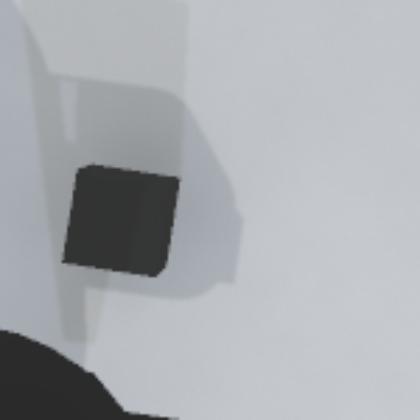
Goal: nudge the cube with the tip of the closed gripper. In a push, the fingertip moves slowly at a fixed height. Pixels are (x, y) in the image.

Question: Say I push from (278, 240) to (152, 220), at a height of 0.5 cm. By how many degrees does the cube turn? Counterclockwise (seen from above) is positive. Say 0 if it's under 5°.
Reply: 0
